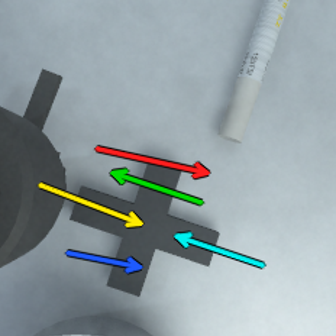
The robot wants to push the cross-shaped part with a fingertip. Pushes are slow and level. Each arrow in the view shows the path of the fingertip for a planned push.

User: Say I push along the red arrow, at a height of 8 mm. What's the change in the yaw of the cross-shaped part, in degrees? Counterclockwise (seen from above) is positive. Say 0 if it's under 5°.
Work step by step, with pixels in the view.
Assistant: The push goes from [97, 148] to [206, 172].
In the view, it goes mostly right.
The center of mass is at [144, 225].
The push's line passes above the center of mass.
Pushing right, above the center of mass, turns it clockwise.
Answer: -45
